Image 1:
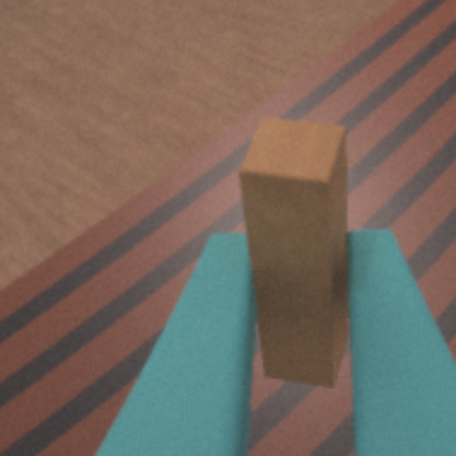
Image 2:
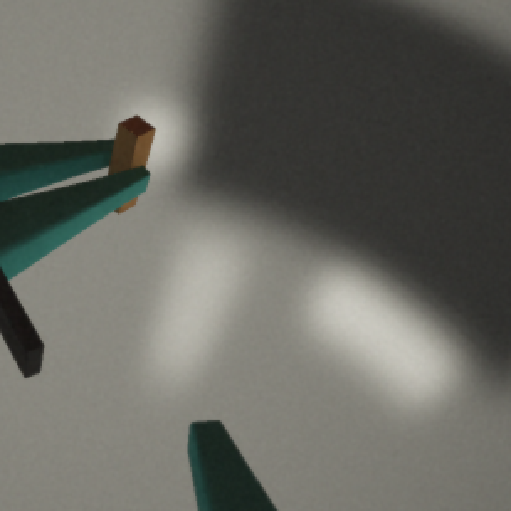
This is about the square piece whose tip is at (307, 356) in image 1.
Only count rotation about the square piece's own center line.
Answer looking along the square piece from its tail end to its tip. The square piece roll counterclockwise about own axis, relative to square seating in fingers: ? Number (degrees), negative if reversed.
-13
